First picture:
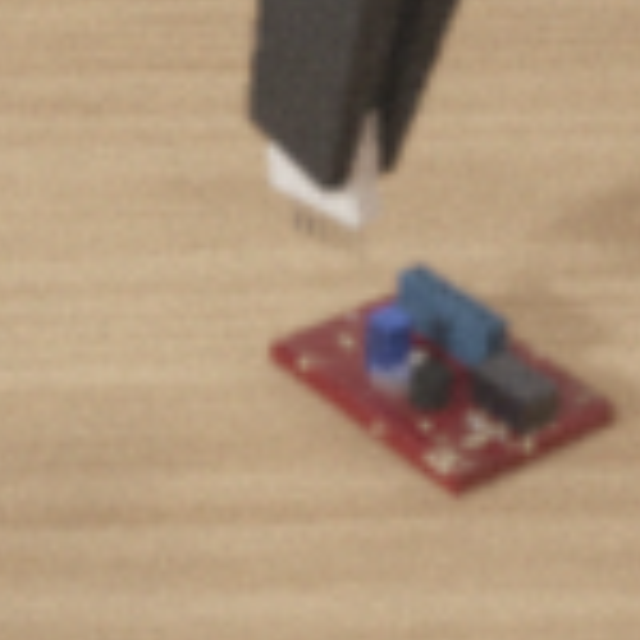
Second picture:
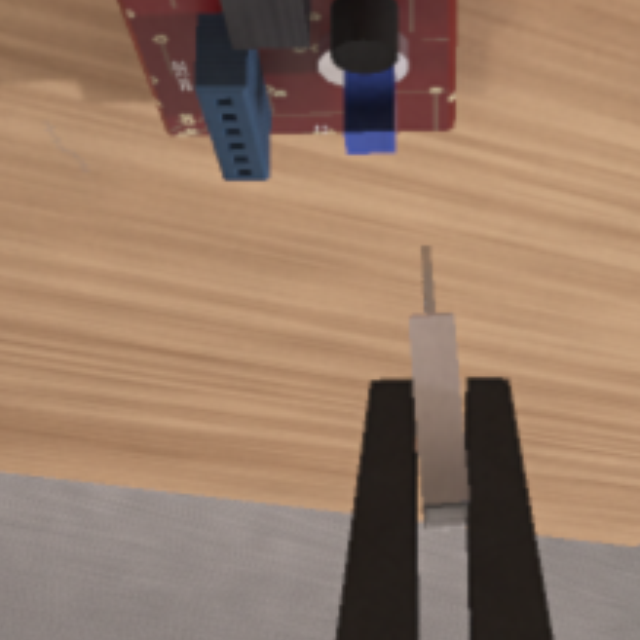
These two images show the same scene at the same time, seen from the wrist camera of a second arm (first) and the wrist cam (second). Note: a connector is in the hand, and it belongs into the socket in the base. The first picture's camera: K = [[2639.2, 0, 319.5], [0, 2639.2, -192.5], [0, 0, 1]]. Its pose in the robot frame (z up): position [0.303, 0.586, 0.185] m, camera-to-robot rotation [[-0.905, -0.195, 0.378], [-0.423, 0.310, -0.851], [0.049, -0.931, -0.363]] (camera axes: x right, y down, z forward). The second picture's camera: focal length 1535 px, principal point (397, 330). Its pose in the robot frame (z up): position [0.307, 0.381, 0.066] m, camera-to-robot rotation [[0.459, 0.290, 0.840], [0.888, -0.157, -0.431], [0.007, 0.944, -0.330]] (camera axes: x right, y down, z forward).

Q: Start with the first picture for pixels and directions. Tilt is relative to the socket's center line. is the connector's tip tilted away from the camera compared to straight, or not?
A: no
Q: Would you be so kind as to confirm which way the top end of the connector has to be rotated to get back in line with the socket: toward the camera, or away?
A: Toward
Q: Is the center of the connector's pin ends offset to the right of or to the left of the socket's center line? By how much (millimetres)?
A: Left, 15.7 mm
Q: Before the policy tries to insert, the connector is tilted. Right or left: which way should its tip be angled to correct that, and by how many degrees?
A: Left, 6 degrees
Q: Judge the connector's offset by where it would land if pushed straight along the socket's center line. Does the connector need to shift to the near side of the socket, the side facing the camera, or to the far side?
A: far
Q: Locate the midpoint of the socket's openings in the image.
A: (453, 293)
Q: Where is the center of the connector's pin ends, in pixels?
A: (328, 245)
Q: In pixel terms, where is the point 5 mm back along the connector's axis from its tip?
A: (326, 208)
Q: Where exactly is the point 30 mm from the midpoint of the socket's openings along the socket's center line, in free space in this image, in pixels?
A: (469, 77)
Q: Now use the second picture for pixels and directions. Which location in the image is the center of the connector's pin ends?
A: (426, 268)
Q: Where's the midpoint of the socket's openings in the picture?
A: (234, 140)
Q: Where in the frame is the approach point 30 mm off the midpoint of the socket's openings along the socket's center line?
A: (223, 503)
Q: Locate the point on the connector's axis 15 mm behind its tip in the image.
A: (440, 447)
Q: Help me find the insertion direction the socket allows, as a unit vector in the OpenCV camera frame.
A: [-0.01, -0.94, 0.33]
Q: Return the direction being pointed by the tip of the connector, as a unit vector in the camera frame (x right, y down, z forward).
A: [-0.07, -0.97, 0.23]
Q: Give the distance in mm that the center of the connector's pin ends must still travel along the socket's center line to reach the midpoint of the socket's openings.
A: 8.9 mm
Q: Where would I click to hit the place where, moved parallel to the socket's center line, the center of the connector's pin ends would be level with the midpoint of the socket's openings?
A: (424, 170)
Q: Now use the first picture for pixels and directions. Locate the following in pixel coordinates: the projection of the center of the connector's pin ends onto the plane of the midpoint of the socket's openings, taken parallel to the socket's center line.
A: (324, 308)
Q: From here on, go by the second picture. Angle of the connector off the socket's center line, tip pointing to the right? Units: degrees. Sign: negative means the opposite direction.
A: -4
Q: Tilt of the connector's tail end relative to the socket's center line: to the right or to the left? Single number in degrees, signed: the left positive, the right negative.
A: -4
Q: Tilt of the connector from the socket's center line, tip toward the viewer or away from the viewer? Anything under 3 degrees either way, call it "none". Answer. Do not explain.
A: Toward
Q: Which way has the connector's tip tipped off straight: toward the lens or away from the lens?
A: Toward the lens, by 5°.
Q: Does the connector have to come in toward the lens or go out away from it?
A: in
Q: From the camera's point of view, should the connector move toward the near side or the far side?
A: Toward the near side.
